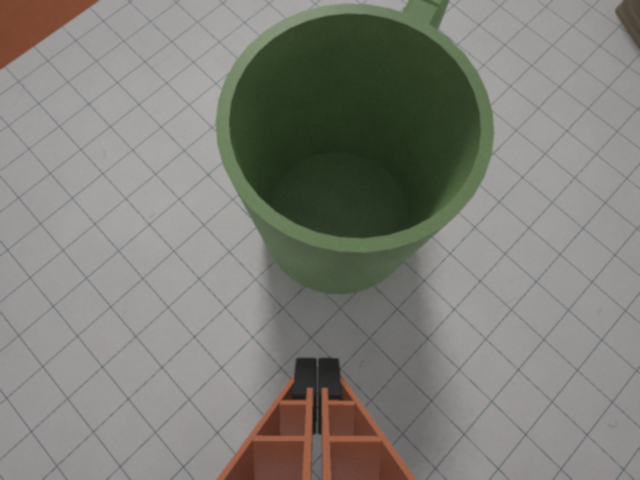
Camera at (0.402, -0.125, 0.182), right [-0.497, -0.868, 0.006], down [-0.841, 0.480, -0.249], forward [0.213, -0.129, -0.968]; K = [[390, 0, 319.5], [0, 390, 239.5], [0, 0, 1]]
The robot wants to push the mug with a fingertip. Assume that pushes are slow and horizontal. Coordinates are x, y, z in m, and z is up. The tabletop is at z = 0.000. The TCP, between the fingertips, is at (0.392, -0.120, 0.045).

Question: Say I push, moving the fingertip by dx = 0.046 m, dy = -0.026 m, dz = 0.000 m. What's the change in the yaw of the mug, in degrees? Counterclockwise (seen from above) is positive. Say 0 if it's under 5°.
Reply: -7

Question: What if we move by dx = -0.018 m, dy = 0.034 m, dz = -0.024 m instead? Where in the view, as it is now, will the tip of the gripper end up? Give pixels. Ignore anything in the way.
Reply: (261, 464)

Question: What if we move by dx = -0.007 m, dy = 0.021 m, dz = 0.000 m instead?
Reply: (271, 430)

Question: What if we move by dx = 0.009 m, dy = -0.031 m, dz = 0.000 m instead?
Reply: (381, 306)
